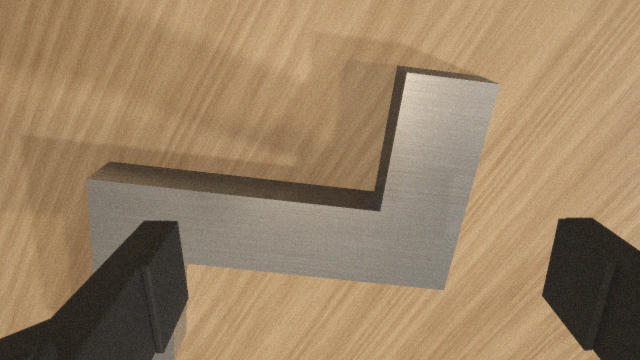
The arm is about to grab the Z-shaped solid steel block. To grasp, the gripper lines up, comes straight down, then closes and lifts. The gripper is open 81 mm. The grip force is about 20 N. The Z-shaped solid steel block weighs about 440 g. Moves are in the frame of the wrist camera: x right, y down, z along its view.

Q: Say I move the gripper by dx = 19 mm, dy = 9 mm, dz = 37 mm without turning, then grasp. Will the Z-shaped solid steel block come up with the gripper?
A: No

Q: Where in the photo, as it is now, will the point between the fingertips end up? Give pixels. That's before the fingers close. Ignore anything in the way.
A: (415, 266)

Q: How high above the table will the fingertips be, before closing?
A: 6 mm
